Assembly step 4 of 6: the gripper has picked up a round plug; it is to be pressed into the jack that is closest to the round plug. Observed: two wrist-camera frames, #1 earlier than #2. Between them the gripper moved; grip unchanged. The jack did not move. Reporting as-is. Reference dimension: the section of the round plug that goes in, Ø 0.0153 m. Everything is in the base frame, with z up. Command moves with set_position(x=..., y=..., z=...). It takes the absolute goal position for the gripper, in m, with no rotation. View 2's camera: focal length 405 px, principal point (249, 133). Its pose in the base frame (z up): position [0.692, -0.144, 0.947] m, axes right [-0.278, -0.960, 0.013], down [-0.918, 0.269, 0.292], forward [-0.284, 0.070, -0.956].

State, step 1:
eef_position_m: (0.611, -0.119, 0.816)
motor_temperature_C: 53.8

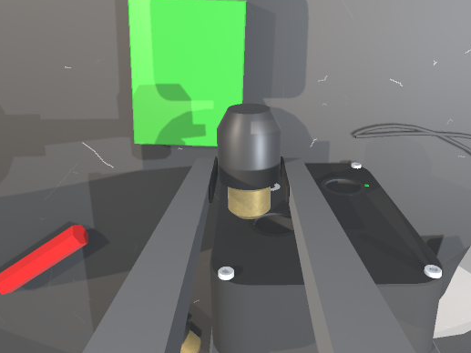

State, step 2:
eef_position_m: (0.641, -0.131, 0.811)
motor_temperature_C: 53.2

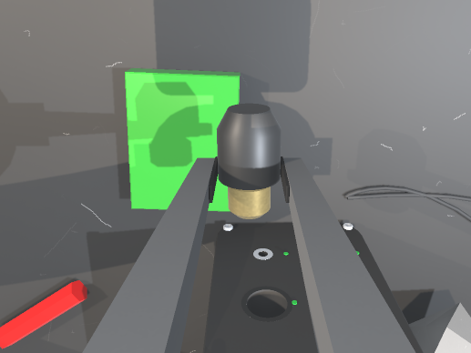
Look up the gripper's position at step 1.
(0.611, -0.119, 0.816)
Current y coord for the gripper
-0.131 m
